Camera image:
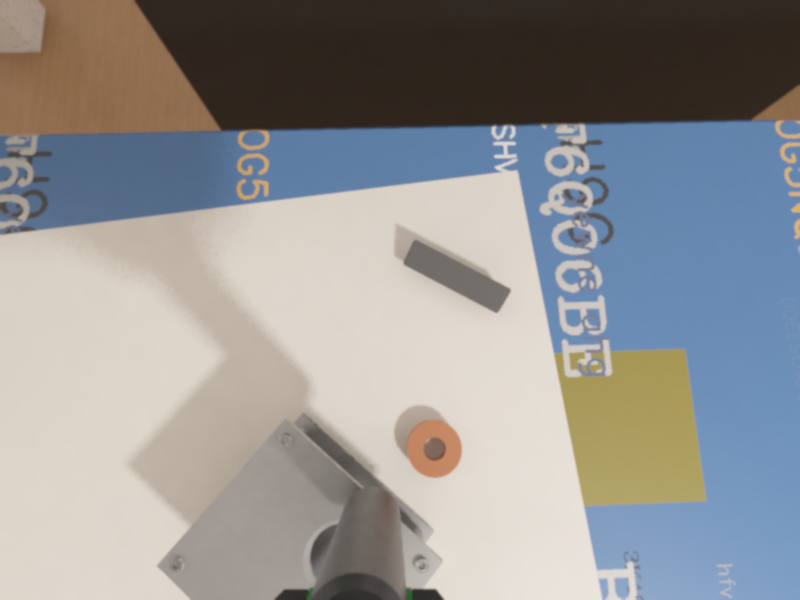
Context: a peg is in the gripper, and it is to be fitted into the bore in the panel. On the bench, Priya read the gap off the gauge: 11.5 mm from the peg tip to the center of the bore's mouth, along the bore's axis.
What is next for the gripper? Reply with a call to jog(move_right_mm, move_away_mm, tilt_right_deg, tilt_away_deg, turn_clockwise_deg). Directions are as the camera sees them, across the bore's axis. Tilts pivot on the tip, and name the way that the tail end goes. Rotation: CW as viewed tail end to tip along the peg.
jog(-7.0, 20.1, 0, 0, 0)
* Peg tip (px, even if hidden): (371, 515)
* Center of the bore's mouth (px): (341, 559)
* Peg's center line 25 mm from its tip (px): (368, 538)
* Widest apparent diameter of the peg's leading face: 49 px
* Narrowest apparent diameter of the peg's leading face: 45 px
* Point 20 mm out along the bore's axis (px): (334, 583)
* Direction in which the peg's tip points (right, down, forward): [-0.02, 0.18, 0.98]
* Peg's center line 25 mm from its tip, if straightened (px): (368, 539)
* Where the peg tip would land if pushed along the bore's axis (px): (372, 506)
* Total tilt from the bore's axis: 0°
